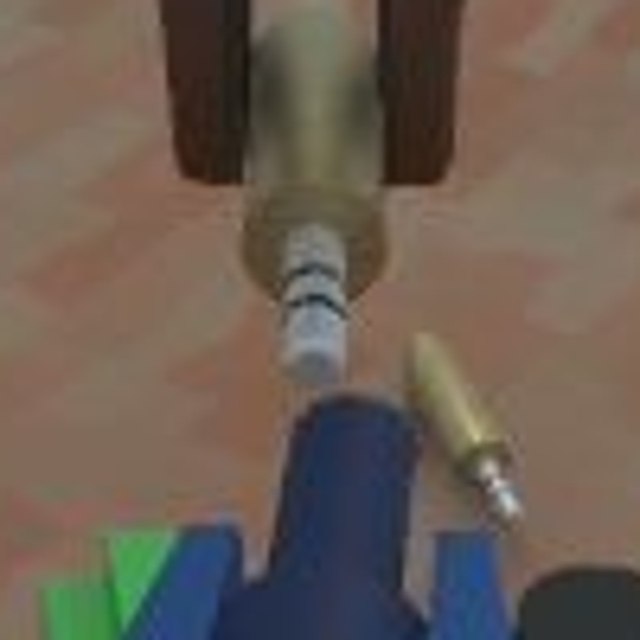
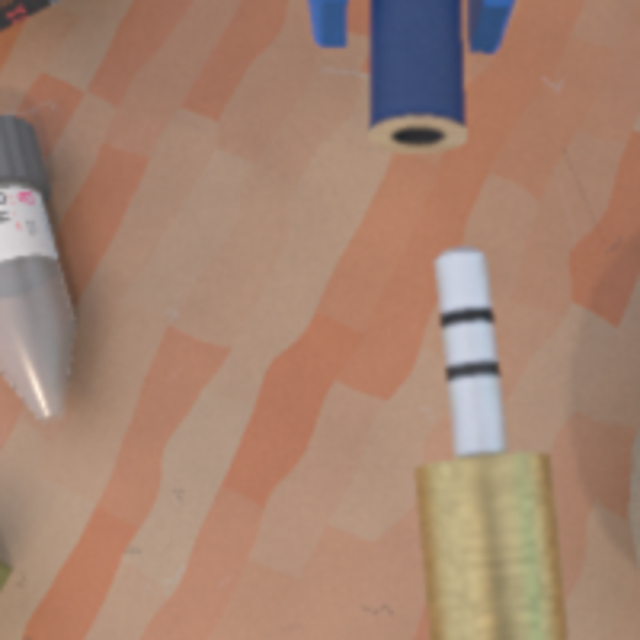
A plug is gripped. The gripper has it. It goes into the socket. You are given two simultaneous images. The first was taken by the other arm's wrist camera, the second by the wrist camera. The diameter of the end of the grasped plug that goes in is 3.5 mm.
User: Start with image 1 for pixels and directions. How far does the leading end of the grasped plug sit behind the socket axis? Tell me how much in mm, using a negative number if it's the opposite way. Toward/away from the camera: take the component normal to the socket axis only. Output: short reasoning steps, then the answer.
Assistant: Image 1: tip at [314, 369], socket at [352, 446]
Image 2: tip at [459, 251], socket at [418, 135]
Let g be the gap along the axis, d the offset away from image 1's camera, and s the offset to the right in image 1
s ≈ -2.6 mm
In image 1 it looks 3.9 mm out along the axis: 0.56 g - 0.83 d - 0.02 s = 3.9
In image 2 it looks 7.7 mm out along the axis: 0.93 g + 0.37 d + 0.03 s = 7.7
Solving: g = 8.0 mm, d = 0.8 mm
So: 0.8
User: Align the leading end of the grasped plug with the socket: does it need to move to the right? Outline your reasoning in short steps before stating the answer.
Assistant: Tip at [314, 369], socket at [352, 446]
Gap along the axis ≈ 8.1 mm
Pushed straight in, it lands at [300, 450]
Its miss has a component of 51.1 px to the left
Scale that way ≈ 19.6 px/mm
Offset = 51.1 / 19.6 = 2.6 mm
So: yes
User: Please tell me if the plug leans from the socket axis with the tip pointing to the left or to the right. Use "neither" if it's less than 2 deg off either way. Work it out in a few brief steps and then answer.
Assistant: Tip at [314, 369]
30 mm back along its center line: [314, 129]
If it were straight, that would be at [356, 128]
The difference has a component of 41.8 px to the left
At about 15.38 px/mm, that's 41.8 / 15.38 = 2.7 mm
Its back end leans asin(2.7 / 30) = 5° that way, so its tip points to the right
So: right
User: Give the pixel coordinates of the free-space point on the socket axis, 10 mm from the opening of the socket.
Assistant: [366, 346]
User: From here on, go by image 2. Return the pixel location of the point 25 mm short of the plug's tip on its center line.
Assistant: [498, 632]
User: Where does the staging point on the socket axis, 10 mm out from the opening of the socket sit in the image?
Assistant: [419, 278]
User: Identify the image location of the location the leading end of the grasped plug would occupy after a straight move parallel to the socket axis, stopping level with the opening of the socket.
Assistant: [457, 138]
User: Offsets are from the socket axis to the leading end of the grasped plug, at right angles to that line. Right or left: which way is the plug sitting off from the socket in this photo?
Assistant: right
